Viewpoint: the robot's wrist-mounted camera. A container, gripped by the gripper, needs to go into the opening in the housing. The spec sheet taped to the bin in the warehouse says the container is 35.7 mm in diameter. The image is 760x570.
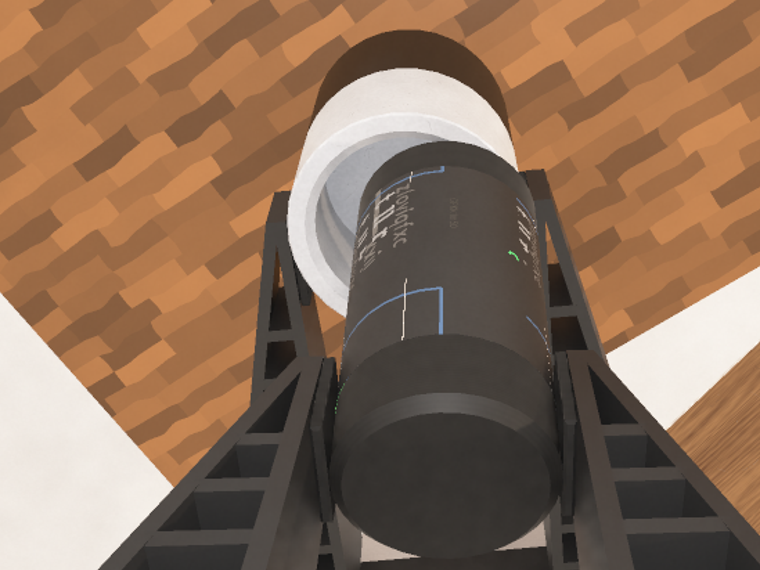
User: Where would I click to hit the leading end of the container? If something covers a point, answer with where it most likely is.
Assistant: (447, 216)
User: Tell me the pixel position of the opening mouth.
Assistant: (407, 230)
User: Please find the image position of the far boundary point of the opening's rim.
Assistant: (408, 312)
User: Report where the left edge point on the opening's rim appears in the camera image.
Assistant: (314, 229)
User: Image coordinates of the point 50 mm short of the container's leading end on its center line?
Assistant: (446, 374)
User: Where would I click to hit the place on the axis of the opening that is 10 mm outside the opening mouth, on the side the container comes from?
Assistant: (406, 250)
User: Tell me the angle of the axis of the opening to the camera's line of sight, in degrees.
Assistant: 24°
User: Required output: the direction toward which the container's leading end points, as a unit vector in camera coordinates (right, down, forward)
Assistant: [-0.03, -0.68, 0.74]
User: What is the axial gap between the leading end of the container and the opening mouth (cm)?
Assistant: 0.9 cm
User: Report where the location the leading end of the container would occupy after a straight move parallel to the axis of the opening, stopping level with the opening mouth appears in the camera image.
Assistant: (446, 199)
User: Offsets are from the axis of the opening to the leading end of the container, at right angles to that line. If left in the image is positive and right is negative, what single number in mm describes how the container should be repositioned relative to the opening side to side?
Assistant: +8 mm
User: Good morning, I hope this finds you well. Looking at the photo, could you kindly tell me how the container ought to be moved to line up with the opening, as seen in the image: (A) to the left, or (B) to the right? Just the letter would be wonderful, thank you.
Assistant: A
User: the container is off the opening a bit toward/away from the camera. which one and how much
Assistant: toward, 7 mm
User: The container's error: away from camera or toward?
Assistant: Toward the camera.
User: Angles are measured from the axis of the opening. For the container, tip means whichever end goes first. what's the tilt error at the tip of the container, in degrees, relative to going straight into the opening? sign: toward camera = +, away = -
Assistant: +9°
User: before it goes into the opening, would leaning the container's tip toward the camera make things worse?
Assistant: yes
